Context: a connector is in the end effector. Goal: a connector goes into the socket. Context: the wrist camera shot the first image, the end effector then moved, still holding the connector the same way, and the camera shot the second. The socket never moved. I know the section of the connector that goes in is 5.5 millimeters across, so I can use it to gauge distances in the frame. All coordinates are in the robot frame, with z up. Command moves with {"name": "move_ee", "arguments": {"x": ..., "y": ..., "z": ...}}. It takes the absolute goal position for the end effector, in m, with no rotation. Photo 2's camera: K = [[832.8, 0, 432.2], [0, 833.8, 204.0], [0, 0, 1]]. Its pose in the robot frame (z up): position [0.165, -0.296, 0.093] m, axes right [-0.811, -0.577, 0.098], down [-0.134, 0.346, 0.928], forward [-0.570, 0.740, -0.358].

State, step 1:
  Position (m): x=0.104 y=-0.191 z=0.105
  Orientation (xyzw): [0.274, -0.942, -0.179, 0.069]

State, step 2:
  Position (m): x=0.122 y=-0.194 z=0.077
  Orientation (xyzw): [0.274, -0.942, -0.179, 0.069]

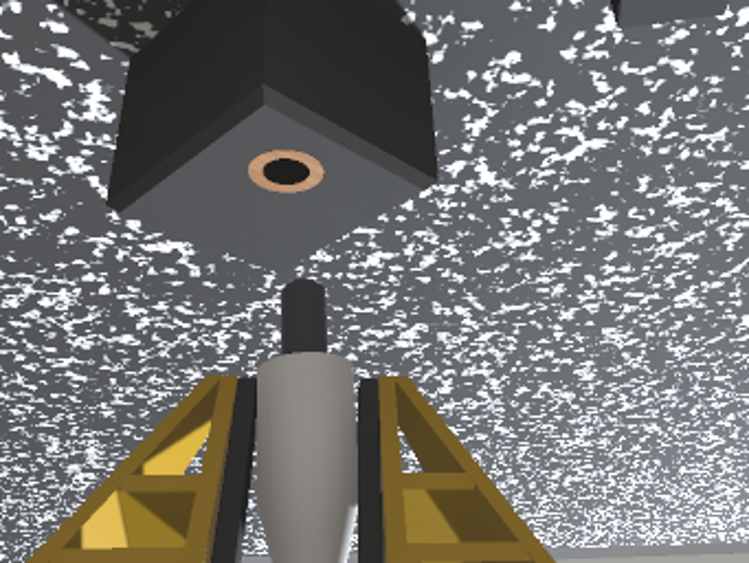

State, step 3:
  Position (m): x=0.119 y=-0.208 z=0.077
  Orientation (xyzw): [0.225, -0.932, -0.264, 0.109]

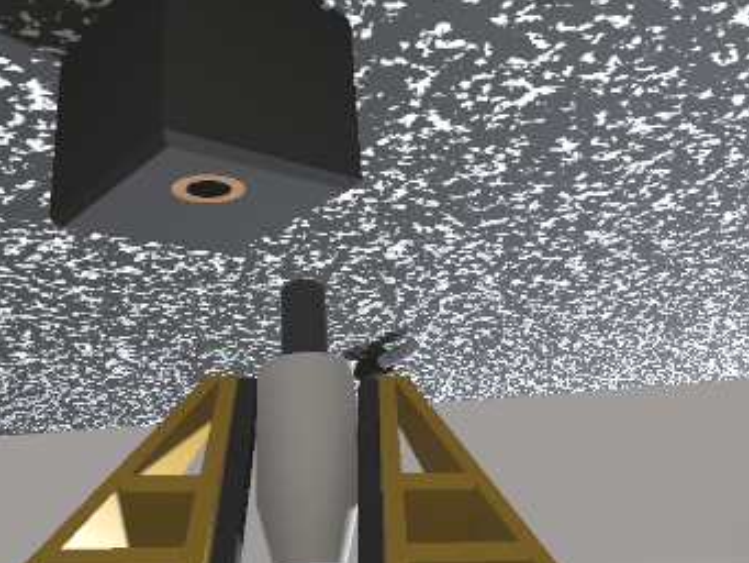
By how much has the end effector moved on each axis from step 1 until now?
x=0.015 y=-0.017 z=-0.028
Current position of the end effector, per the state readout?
x=0.119 y=-0.208 z=0.077
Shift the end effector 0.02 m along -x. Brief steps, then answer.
Now at x=0.119 y=-0.208 z=0.077
Move by x=-0.020 y=0.000 z=0.000
x: 0.119 - 0.020 = 0.099
y: -0.208 + 0.000 = -0.208
z: 0.077 + 0.000 = 0.077
=> {"name": "move_ee", "arguments": {"x": 0.099, "y": -0.208, "z": 0.077}}
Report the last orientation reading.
[0.225, -0.932, -0.264, 0.109]
